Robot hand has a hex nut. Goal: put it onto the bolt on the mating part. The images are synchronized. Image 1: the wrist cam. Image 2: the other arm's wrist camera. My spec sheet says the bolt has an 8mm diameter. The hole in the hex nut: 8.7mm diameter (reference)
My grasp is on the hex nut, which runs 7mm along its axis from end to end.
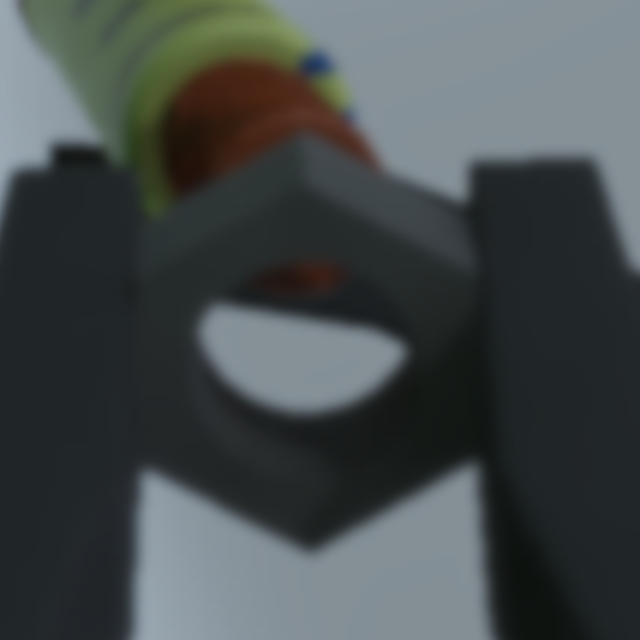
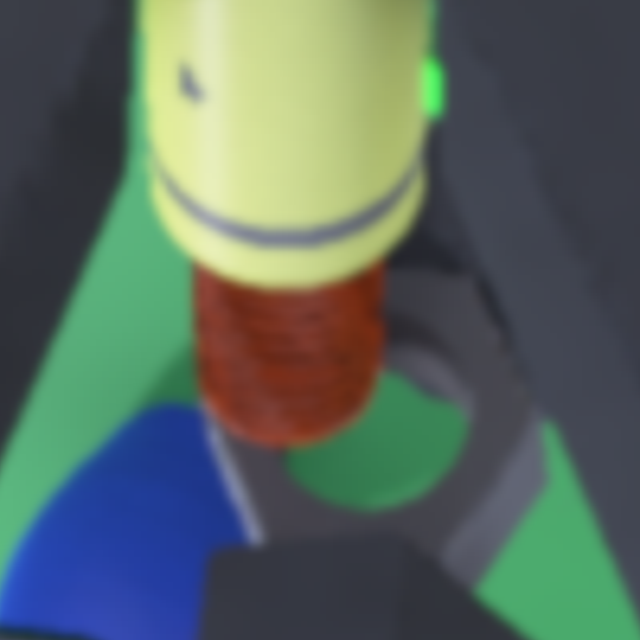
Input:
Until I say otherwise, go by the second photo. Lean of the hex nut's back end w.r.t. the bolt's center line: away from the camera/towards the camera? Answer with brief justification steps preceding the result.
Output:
Leading end at [368, 406]
10 mm back along its center line: [388, 496]
If it were straight, that would be at [366, 538]
The difference has a component of 39.3 px away from the camera
At about 20.44 px/mm, that's 39.3 / 20.44 = 1.9 mm
Its back end leans asin(1.9 / 10) = 11° that way, so its leading end points towards the camera
Answer: Away
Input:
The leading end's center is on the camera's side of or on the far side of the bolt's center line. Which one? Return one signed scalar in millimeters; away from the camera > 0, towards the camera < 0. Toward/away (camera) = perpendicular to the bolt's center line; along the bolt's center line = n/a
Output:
0.0
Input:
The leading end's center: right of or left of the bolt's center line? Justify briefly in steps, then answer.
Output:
Leading end at [368, 406], bolt at [288, 367]
Gap along the axis ≈ 2.7 mm
Pushed straight on, it lands at [369, 368]
Its miss has a component of 81.1 px right
Scale that way ≈ 23.76 px/mm
Offset = 81.1 / 23.76 = 3.4 mm
Answer: Right
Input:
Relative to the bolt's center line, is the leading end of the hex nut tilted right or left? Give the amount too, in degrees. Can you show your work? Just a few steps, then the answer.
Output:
Leading end at [368, 406]
10 mm back along its center line: [388, 496]
If it were straight, that would be at [366, 538]
The difference has a component of 22.4 px right
At about 22.38 px/mm, that's 22.4 / 22.38 = 1.0 mm
Its back end leans asin(1.0 / 10) = 6° that way, so its leading end points left
Answer: 6 deg left
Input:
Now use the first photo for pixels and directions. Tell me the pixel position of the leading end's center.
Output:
[306, 306]
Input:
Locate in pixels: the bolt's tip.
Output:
[299, 206]
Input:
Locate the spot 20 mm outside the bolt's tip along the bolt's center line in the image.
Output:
[420, 349]
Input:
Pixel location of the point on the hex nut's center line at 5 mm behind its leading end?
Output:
[306, 354]
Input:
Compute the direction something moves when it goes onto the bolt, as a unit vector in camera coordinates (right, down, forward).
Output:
[-0.21, -0.10, 0.97]
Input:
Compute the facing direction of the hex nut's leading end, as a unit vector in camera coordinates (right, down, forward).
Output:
[-0.01, -0.19, 0.98]
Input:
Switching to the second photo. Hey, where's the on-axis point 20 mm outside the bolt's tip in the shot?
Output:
[289, 627]
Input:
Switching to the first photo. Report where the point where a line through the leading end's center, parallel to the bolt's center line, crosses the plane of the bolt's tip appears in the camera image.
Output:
[292, 288]
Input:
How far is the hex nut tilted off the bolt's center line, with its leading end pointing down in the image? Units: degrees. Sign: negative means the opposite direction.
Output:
-5
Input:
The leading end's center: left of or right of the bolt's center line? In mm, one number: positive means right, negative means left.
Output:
-0.3
